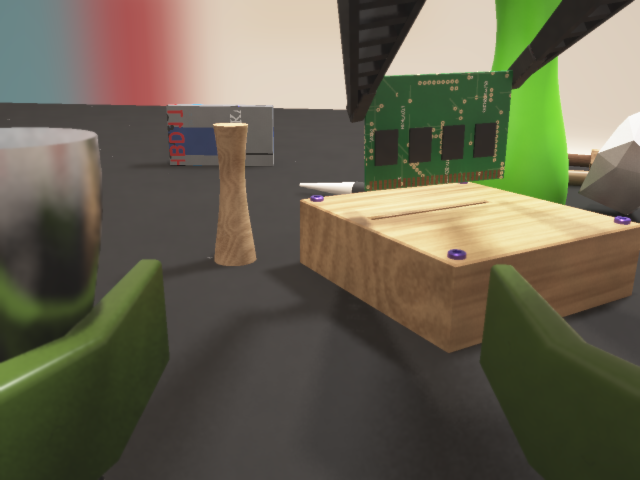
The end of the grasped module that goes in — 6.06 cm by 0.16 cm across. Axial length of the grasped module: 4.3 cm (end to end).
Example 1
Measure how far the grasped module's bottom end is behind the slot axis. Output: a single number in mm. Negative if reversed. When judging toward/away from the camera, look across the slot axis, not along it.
-1.9

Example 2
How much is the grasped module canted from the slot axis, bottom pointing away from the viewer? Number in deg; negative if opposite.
3

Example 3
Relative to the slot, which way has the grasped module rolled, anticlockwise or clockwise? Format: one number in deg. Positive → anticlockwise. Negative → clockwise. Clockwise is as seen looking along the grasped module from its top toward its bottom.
-15

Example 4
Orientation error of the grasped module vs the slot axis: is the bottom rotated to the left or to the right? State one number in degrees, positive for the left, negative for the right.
-1

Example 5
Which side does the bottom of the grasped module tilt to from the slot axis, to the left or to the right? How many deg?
right, 1°
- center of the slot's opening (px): [432, 209]
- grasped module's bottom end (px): [436, 184]
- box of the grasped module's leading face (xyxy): [366, 177, 501, 191]
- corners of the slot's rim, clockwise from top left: [368, 217], [484, 200], [490, 202], [373, 219]
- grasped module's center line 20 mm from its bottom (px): [438, 134]
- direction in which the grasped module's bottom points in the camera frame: [0.02, 0.94, 0.34]
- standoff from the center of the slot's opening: 10.8 mm
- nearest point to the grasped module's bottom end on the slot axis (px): [434, 183]
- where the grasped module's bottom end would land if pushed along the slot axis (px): [434, 210]
